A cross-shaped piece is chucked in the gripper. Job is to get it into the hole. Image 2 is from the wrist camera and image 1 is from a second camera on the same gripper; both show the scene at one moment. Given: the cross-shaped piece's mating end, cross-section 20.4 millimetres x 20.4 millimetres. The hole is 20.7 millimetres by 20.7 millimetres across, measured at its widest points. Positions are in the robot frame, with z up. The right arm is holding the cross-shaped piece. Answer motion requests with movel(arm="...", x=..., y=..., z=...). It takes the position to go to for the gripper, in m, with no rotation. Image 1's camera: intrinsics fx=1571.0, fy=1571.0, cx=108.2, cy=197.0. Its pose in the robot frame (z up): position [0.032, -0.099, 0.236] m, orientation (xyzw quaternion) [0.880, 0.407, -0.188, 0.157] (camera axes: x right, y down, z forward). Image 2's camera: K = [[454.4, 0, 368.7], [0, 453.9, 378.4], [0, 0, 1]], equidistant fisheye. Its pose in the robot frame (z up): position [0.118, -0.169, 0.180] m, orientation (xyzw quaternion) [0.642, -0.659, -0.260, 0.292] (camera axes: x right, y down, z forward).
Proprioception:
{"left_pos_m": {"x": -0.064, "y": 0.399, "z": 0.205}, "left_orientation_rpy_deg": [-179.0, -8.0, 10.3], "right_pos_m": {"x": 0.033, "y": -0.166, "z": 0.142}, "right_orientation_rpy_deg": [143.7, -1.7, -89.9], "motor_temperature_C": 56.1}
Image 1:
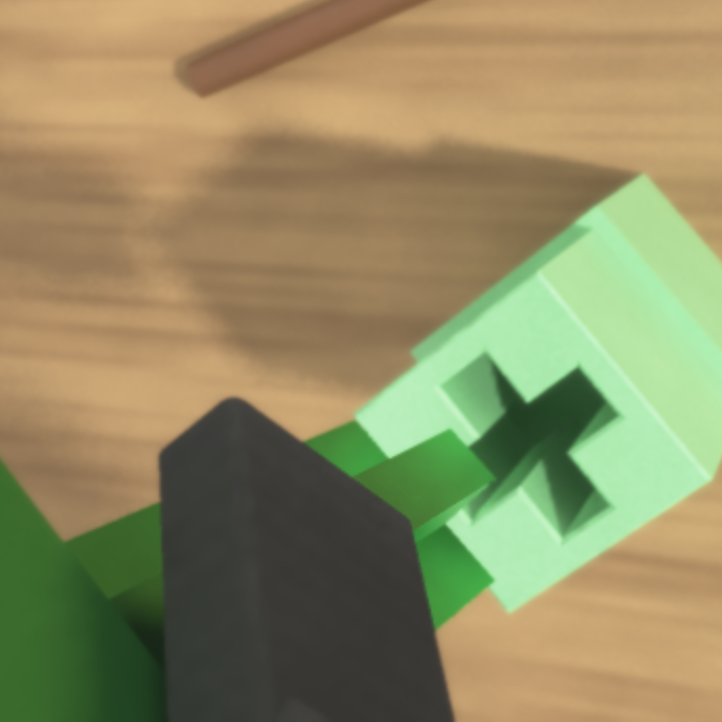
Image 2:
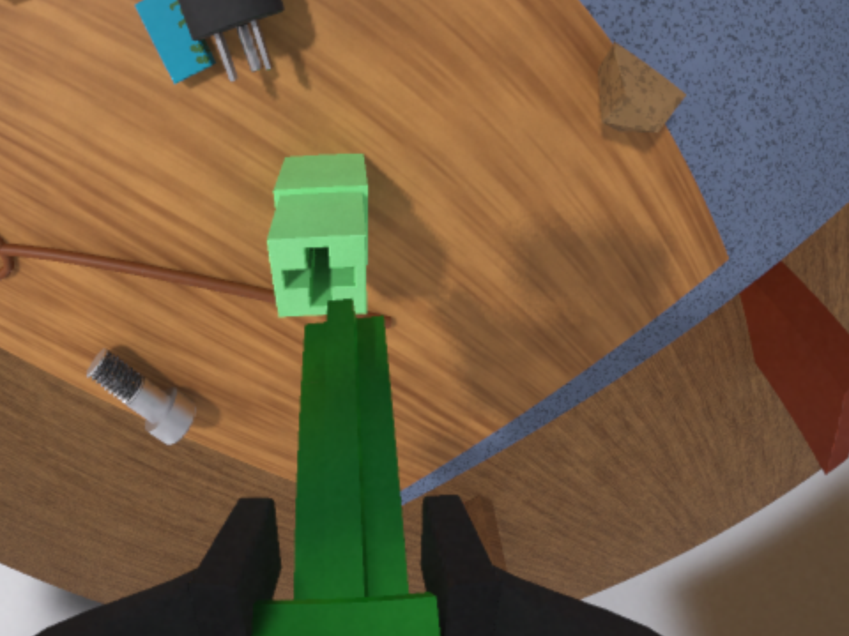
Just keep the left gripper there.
movel(arm="left", x=-0.064, y=0.399, z=0.205)
